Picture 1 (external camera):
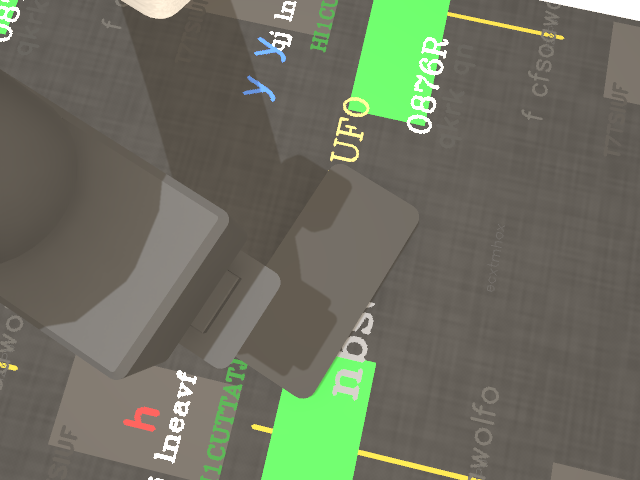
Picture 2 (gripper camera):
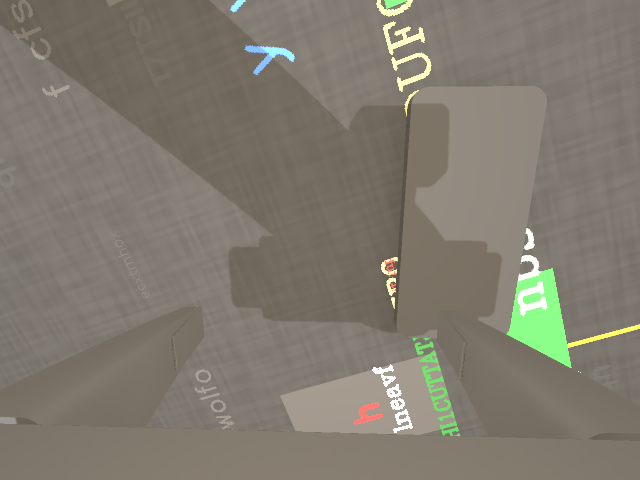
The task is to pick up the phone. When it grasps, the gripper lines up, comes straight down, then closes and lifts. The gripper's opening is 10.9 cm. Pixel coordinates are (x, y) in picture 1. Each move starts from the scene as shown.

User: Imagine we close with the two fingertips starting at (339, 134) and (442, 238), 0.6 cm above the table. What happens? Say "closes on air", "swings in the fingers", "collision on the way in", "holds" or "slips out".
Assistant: slips out

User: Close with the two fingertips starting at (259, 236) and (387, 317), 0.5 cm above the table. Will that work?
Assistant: Yes.

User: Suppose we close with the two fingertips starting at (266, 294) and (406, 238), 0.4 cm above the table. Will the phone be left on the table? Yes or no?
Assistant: Yes

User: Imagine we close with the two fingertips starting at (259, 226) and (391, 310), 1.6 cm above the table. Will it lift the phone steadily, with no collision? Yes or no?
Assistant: No

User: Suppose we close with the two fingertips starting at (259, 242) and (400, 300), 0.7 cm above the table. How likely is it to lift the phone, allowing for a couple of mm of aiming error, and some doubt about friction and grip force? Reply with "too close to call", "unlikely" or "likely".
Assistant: too close to call

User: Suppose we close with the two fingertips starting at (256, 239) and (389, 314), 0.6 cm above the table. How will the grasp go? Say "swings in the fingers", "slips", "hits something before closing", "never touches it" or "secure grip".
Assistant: secure grip
